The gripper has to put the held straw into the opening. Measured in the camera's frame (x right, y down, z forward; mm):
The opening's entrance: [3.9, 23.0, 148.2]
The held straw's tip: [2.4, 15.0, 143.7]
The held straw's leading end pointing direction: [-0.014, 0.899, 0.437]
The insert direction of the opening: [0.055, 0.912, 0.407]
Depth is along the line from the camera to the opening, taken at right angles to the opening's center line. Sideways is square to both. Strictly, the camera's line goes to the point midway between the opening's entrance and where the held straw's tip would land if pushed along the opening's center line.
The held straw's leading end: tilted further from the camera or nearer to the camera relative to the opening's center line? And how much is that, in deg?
2° further
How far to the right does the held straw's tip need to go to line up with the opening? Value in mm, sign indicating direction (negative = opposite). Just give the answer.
1.0
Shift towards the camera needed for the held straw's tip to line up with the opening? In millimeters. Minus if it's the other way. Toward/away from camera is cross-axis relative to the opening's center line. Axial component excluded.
-0.9
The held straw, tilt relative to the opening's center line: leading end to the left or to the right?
Left
